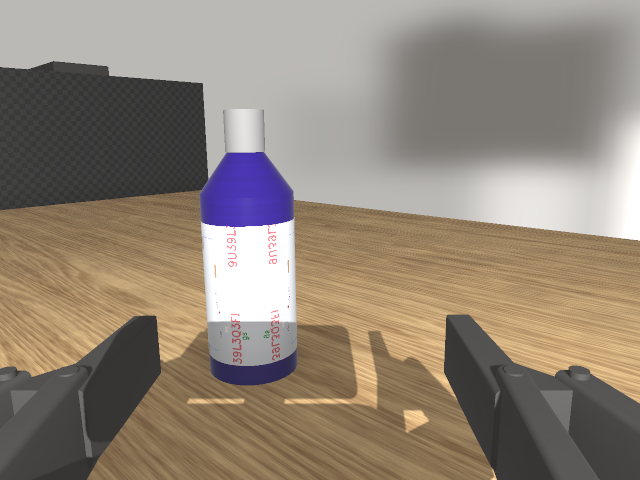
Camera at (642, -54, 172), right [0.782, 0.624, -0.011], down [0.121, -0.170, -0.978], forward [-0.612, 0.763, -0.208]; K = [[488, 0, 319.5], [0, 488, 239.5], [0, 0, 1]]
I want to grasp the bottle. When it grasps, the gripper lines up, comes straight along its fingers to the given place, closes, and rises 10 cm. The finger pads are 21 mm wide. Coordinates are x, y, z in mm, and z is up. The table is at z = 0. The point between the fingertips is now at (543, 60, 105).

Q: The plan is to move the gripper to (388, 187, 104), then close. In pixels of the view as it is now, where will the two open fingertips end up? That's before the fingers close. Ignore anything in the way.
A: (189, 234) and (319, 233)

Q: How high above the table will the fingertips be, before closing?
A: 104 mm

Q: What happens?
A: It's held firmly, and lifts cleanly.

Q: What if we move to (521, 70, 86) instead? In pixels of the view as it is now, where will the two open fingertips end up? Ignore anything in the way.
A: (152, 367) and (400, 367)

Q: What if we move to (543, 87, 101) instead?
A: (221, 332) and (475, 331)
